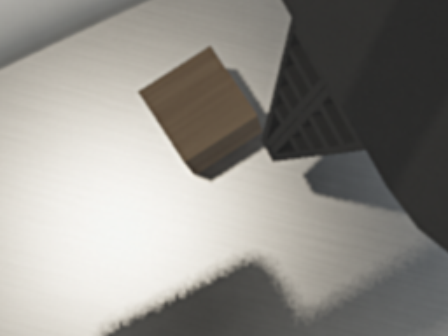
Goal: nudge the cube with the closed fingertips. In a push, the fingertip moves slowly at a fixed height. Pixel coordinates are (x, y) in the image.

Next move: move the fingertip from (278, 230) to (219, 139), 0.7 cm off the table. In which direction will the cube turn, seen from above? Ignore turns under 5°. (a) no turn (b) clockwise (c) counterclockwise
a

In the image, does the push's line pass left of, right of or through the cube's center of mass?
Through it

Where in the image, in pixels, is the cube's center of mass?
(201, 112)
